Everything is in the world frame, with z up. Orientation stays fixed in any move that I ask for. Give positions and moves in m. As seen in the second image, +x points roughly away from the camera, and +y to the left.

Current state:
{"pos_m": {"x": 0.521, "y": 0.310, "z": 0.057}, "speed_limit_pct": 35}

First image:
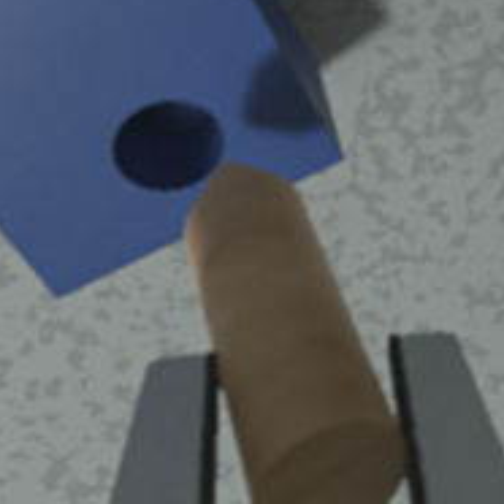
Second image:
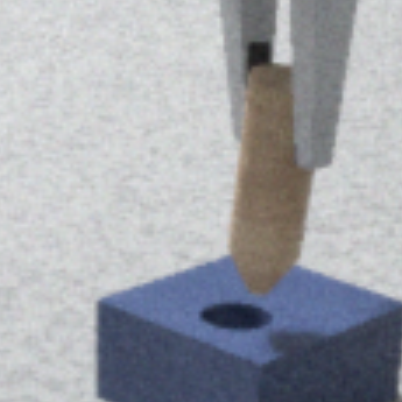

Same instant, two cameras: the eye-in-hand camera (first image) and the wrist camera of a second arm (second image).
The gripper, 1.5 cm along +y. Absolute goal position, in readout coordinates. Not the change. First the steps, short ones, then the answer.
Now at {"x": 0.521, "y": 0.310, "z": 0.057}
Move by {"x": 0.000, "y": 0.015, "z": 0.000}
x: 0.521 + 0.000 = 0.521
y: 0.310 + 0.015 = 0.325
z: 0.057 + 0.000 = 0.057
Final answer: {"x": 0.521, "y": 0.325, "z": 0.057}
